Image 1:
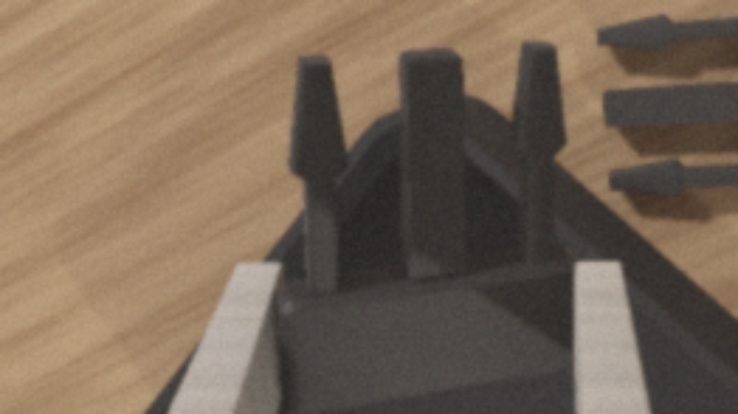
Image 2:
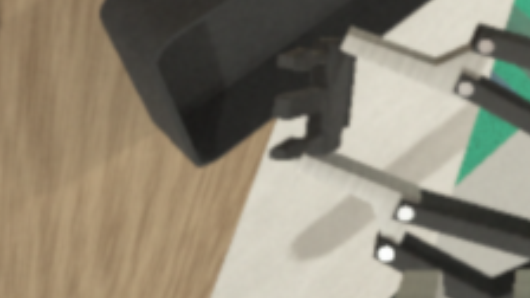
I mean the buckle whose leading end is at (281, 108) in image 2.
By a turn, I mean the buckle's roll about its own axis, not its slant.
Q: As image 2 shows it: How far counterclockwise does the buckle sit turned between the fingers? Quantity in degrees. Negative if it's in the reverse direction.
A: 19
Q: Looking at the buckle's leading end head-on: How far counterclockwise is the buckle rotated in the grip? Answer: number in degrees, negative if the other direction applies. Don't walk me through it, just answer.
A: 19
